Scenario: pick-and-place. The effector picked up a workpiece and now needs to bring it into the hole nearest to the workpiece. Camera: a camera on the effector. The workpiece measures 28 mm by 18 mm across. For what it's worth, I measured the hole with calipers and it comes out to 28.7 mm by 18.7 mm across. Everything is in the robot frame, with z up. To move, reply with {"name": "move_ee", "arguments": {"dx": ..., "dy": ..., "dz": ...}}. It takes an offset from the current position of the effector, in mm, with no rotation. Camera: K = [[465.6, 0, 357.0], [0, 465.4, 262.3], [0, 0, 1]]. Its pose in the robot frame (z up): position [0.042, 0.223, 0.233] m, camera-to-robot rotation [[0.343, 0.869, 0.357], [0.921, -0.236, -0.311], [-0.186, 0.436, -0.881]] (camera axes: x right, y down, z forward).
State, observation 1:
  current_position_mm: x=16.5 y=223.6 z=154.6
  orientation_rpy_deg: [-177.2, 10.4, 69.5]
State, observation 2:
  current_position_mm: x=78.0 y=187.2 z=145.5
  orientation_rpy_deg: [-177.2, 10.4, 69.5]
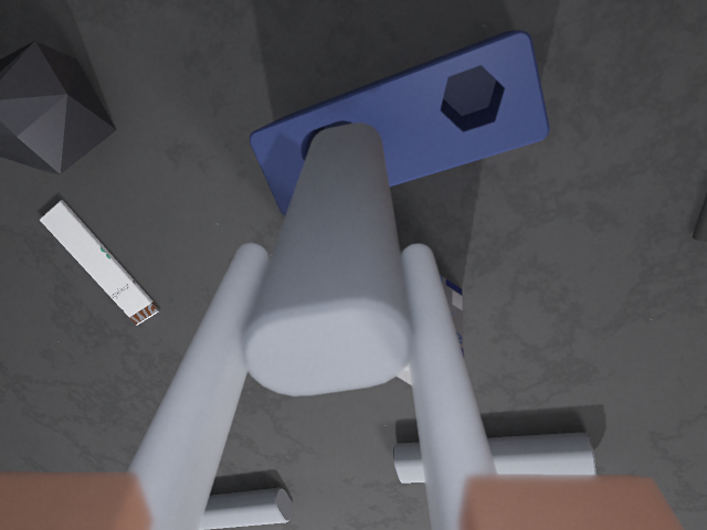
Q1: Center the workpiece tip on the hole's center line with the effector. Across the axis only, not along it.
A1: {"name": "move_ee", "arguments": {"dx": -0.1, "dy": -9.4, "dz": 0.0}}
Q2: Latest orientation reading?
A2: [-177.2, 10.4, 69.5]
